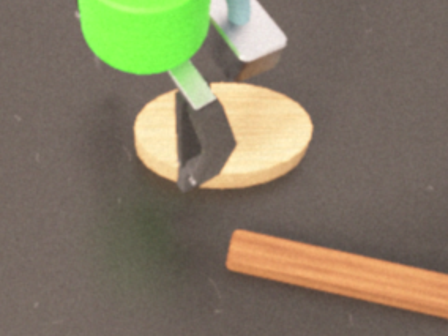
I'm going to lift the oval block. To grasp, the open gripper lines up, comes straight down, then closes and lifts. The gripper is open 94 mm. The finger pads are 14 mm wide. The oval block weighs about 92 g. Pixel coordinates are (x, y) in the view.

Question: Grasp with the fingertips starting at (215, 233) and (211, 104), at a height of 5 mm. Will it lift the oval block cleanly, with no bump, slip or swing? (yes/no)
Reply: no
